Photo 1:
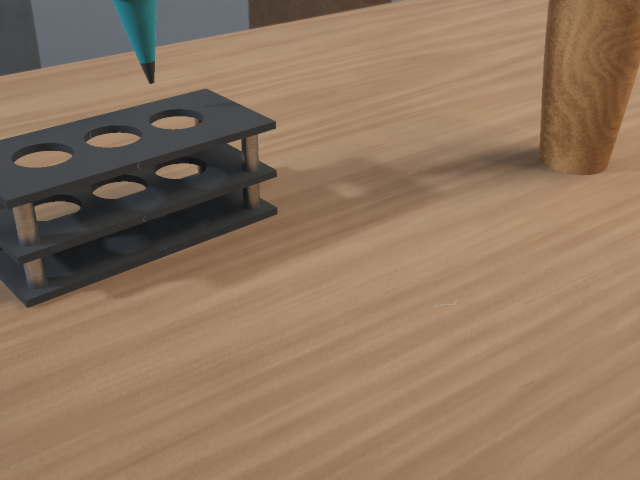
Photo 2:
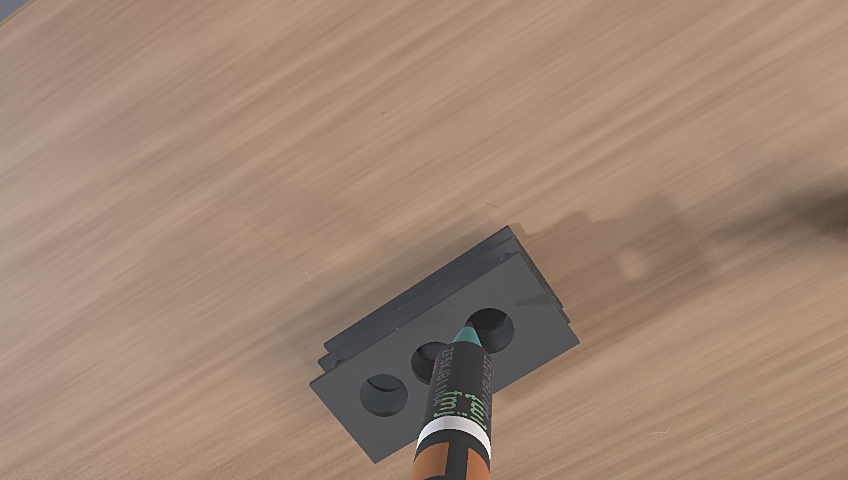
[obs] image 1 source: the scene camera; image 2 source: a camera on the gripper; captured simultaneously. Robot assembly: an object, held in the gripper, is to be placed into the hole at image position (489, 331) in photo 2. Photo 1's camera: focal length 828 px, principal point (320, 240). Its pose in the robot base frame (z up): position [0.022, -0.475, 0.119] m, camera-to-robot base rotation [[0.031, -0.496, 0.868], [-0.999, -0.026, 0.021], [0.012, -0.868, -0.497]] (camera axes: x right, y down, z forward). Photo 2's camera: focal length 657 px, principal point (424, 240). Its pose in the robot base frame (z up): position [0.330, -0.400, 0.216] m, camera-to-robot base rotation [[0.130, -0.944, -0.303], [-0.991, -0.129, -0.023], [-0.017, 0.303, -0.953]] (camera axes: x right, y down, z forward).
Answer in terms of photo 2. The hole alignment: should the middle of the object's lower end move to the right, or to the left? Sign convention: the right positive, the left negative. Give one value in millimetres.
6

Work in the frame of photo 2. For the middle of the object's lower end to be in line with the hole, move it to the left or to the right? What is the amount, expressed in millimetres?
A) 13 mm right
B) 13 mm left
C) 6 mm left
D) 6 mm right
D

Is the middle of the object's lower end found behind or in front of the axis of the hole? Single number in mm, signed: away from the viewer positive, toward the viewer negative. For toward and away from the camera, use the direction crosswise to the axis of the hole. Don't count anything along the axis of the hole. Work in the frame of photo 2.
-7

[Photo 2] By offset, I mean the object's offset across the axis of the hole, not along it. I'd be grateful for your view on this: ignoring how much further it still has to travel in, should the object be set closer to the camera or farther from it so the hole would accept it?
farther

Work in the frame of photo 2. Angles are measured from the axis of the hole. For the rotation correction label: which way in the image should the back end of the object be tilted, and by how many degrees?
Right, 6°

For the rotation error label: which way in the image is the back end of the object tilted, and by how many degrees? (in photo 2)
Left, 6°
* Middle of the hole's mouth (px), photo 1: (176, 118)
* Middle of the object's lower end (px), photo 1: (151, 82)
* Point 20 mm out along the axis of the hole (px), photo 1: (170, 50)
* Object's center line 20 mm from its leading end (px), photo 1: (137, 13)
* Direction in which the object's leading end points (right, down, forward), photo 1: [0.09, 0.86, 0.51]
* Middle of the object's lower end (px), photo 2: (469, 323)
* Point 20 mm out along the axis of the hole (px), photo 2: (494, 362)
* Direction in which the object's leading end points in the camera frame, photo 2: [0.12, -0.30, 0.95]
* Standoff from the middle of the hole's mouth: 9 mm
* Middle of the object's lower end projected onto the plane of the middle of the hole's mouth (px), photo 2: (467, 311)
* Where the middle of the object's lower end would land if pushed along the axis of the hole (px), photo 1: (154, 111)

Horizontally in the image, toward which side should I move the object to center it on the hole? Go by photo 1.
The right.

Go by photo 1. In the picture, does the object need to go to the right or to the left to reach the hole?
It needs to go to the right.
